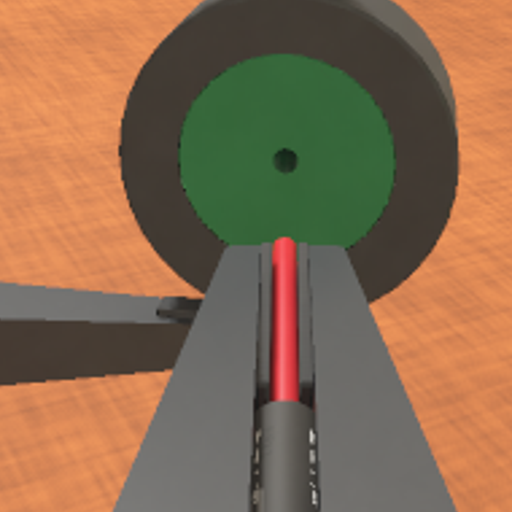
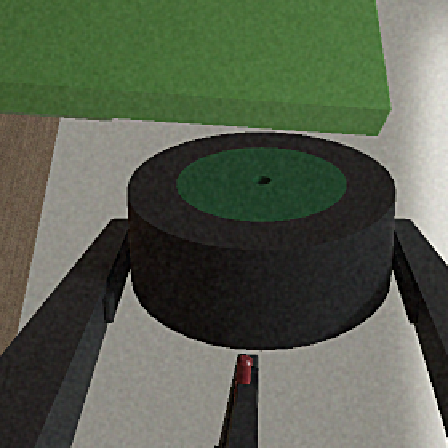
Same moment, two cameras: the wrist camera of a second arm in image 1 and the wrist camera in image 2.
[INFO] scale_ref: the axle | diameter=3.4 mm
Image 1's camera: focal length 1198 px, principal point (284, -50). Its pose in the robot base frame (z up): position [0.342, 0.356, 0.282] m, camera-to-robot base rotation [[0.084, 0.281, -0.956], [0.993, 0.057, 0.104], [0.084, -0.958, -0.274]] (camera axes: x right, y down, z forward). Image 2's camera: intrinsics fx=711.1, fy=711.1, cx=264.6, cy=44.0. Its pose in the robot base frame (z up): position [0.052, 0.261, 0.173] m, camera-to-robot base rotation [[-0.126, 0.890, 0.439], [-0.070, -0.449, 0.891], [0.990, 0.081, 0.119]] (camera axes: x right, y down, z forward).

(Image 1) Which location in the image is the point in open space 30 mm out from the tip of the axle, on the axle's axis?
(284, 159)
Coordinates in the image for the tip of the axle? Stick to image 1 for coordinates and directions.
(284, 246)
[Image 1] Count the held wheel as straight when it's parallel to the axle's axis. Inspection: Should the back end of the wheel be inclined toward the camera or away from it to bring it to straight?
The back end should be inclined 5° toward the camera.
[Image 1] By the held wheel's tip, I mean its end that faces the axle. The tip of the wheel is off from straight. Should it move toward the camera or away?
away
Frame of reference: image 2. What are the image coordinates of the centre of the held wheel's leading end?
(261, 268)
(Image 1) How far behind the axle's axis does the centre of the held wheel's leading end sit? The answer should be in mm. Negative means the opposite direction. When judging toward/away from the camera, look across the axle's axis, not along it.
-2
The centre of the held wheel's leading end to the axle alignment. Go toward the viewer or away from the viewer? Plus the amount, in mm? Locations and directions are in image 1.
Away, 2 mm
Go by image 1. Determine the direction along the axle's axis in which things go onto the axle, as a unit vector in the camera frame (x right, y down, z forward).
[0.00, 0.25, -0.97]
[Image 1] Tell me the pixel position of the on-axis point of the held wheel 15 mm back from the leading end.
(296, 132)
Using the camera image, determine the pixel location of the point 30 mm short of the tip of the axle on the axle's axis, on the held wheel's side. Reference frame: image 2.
(255, 252)
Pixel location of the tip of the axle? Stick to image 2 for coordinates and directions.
(245, 358)
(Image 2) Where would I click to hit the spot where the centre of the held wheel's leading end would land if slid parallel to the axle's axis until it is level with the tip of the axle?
(251, 358)
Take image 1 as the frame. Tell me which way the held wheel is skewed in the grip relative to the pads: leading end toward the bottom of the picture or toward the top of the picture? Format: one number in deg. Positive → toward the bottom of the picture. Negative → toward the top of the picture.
0
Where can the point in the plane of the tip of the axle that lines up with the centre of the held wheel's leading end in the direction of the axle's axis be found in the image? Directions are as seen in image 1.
(285, 236)
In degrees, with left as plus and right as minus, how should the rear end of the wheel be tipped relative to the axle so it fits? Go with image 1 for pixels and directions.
+7°
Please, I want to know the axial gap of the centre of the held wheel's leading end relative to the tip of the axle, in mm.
26 mm
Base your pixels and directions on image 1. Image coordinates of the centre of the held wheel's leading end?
(285, 161)
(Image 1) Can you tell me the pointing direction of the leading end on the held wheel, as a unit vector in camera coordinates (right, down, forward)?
[-0.12, 0.16, -0.98]
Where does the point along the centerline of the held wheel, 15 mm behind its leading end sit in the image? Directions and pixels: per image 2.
(261, 205)
